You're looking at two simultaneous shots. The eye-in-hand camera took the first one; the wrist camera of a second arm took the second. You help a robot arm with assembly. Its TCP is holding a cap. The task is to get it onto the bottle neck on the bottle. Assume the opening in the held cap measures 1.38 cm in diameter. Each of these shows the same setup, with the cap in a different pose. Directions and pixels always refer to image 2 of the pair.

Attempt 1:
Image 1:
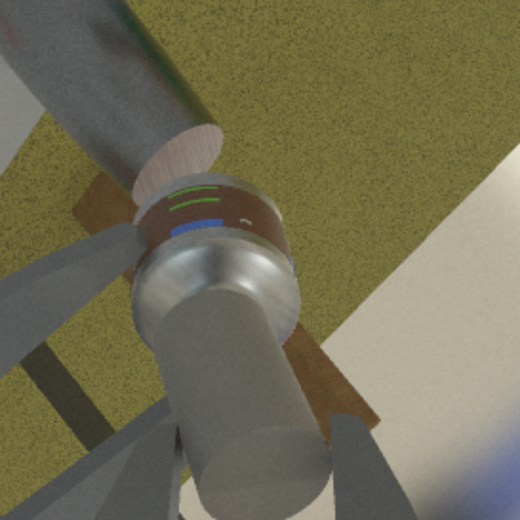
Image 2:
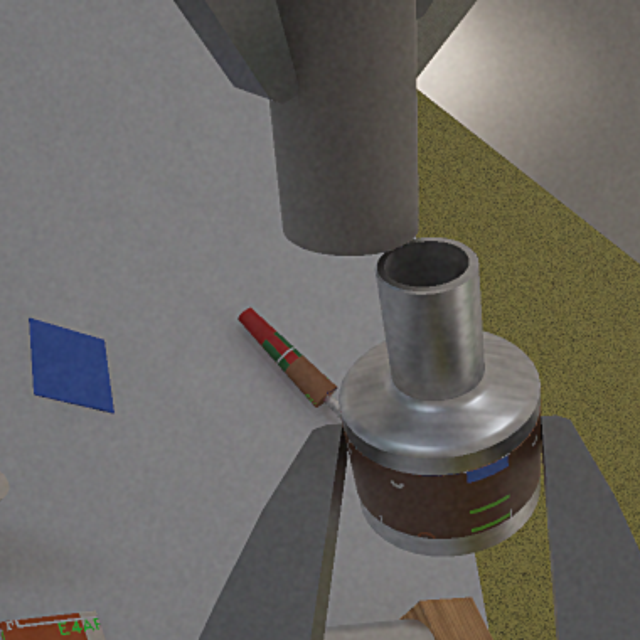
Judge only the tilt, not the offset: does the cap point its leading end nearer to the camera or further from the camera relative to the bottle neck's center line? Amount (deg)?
7.2° nearer
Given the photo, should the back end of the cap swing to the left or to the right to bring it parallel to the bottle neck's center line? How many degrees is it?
5.6° left
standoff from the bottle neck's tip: 1.4 mm

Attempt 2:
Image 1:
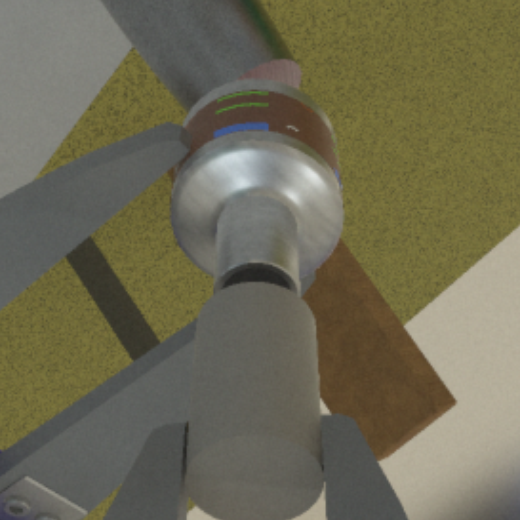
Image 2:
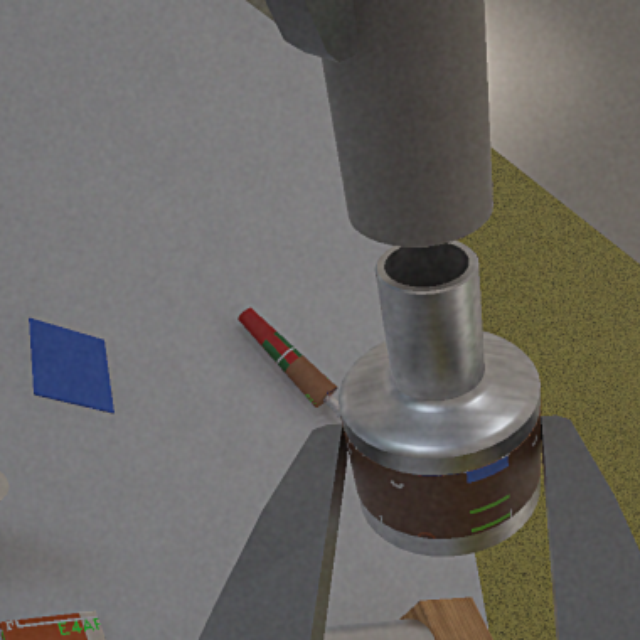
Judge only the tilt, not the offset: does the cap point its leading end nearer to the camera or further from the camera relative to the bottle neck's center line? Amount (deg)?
0.0°
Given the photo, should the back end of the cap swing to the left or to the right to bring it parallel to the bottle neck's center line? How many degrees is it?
0.0°
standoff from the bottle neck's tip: 7.1 mm

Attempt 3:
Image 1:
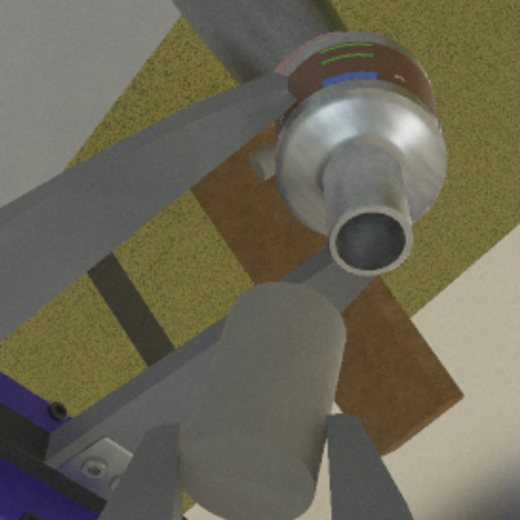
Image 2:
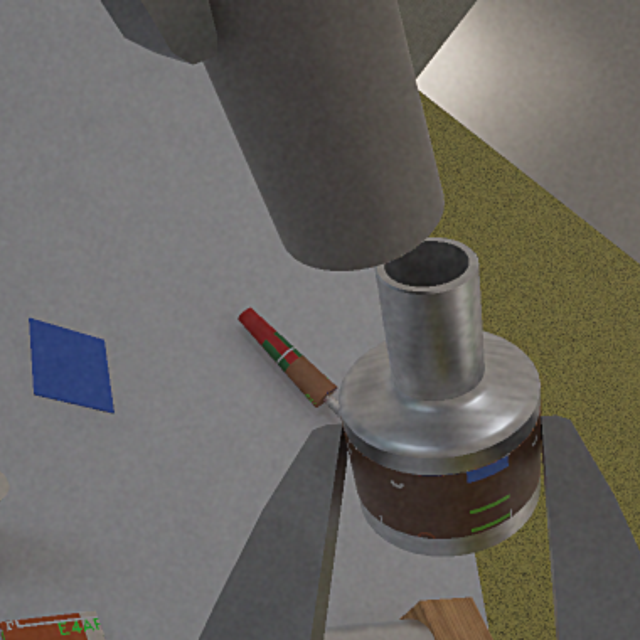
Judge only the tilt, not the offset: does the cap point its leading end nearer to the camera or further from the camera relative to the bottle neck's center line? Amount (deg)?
7.4° further
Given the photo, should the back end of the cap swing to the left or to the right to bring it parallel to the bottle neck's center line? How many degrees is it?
7.8° right
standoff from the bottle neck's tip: 13.4 mm

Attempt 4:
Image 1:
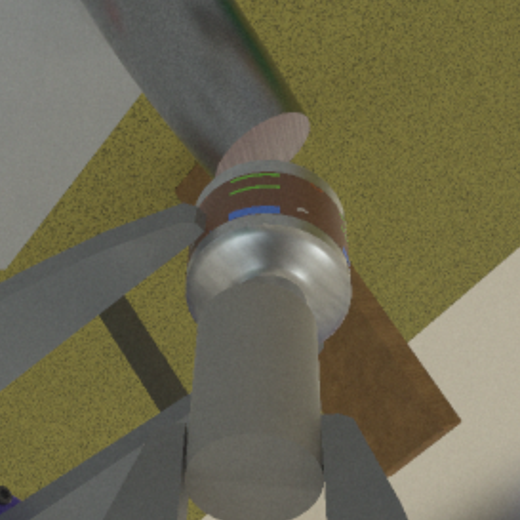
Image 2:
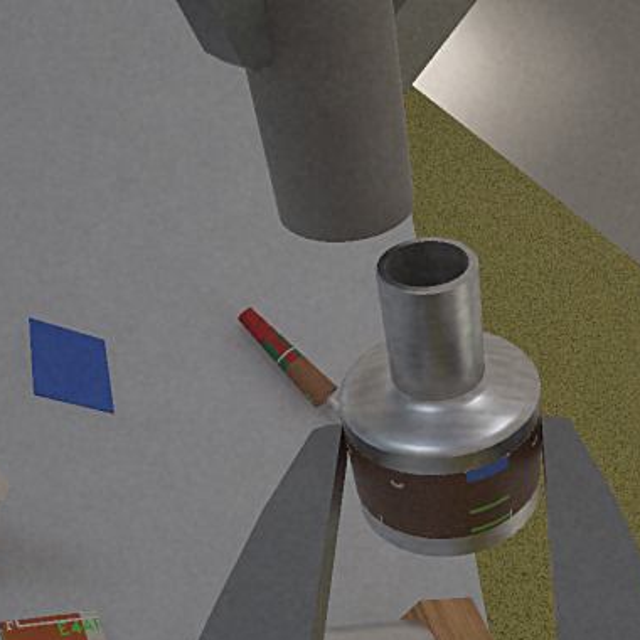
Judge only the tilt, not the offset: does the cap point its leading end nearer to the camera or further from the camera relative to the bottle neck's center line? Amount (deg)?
0.0°
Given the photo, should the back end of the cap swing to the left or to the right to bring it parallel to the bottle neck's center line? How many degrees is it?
0.0°
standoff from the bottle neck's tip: 3.8 mm

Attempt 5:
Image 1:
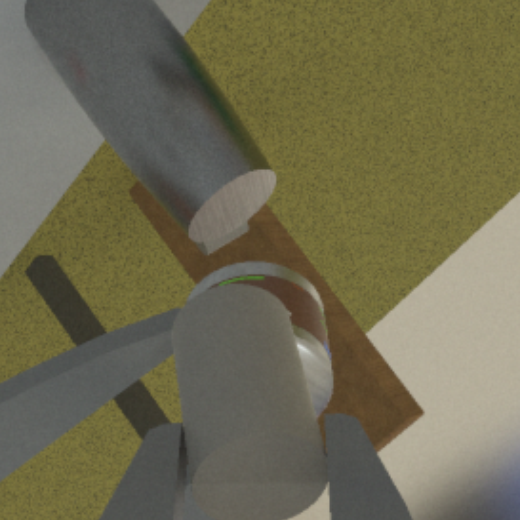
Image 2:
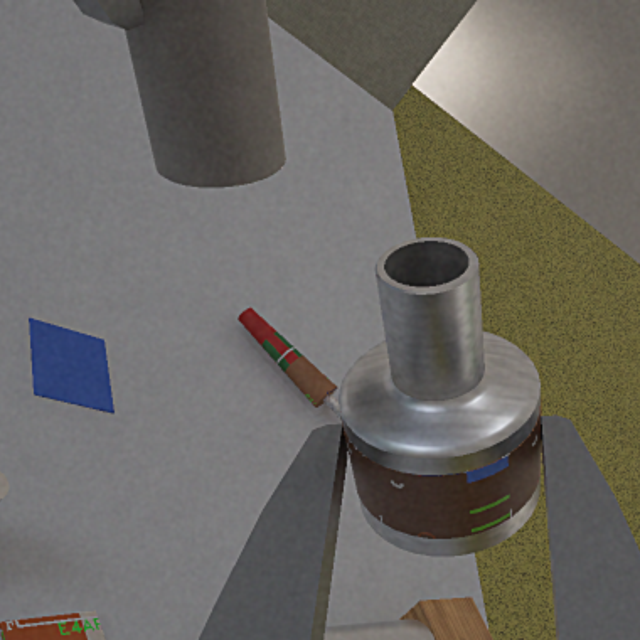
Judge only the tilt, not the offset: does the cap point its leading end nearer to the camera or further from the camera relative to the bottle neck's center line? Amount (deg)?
3.8° nearer
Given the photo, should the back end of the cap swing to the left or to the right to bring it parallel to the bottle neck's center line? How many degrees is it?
4.5° left
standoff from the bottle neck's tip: 4.3 mm

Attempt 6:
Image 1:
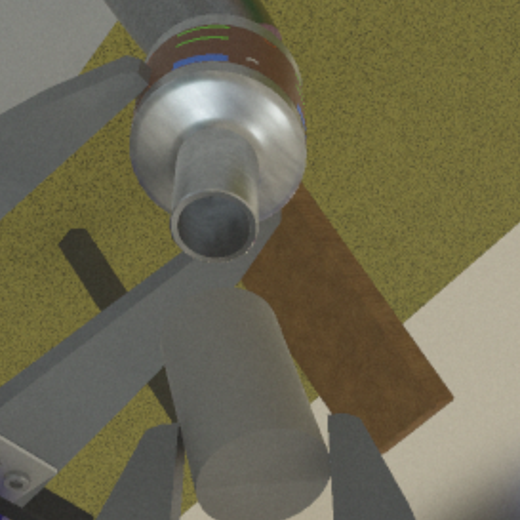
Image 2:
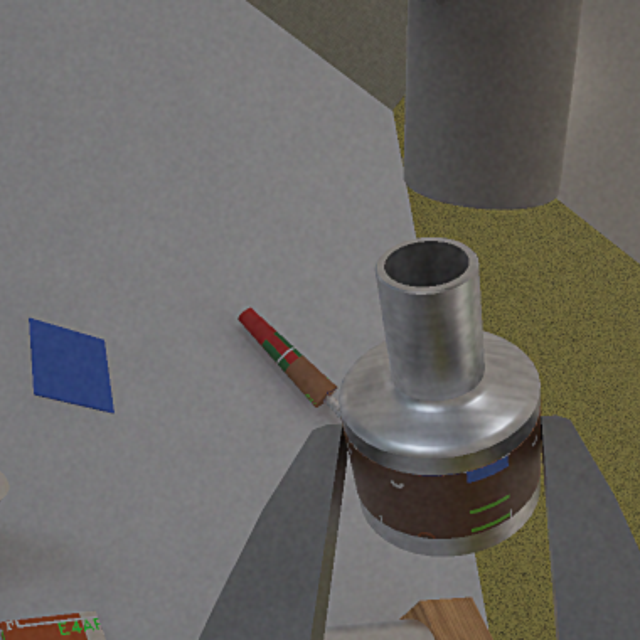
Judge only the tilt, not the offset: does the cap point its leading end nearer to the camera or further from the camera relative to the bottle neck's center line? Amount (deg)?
10.8° nearer
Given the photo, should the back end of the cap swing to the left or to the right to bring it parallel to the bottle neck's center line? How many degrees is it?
7.6° left
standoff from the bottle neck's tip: 12.7 mm
